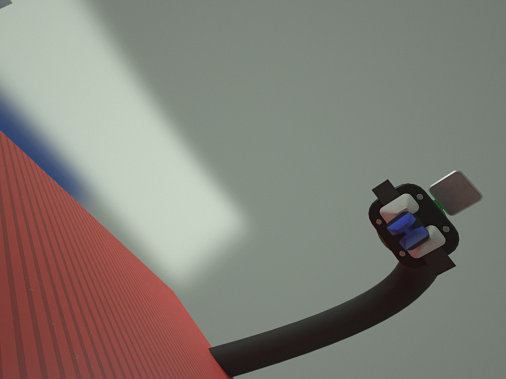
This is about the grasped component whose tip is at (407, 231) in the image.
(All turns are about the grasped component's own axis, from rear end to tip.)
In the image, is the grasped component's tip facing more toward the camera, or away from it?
Toward
